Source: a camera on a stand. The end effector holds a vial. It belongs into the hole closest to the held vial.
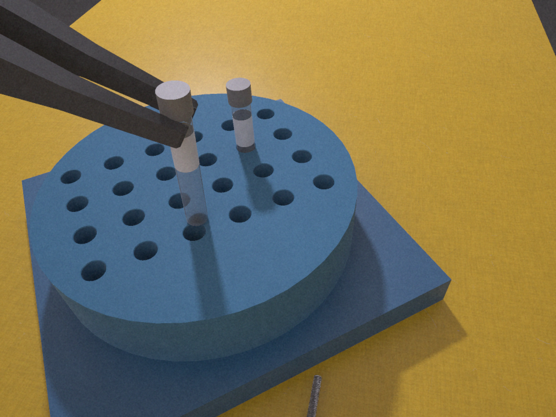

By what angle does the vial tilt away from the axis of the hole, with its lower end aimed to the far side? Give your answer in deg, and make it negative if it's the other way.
+2.5
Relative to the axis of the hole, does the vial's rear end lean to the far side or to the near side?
Near side
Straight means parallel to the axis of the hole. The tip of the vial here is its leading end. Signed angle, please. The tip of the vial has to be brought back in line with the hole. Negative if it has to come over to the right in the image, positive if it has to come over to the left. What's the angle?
-2.7°
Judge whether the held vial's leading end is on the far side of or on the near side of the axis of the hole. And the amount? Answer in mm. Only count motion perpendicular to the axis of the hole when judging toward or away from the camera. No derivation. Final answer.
10.8 mm to the far side
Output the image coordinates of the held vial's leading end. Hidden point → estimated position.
x=197, y=218
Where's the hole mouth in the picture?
x=194, y=231
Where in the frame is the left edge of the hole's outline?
x=183, y=234
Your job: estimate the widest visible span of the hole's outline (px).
23
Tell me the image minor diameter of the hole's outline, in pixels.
17
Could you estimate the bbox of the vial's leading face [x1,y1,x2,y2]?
[187, 211, 207, 226]
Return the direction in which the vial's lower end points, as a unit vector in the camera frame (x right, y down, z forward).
[-0.01, 0.67, 0.74]
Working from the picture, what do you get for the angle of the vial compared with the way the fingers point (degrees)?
65.0
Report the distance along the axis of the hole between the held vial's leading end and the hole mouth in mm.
0.6 mm
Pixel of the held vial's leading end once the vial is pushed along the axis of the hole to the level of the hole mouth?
x=197, y=219
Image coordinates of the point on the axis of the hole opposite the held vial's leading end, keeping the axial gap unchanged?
x=194, y=231
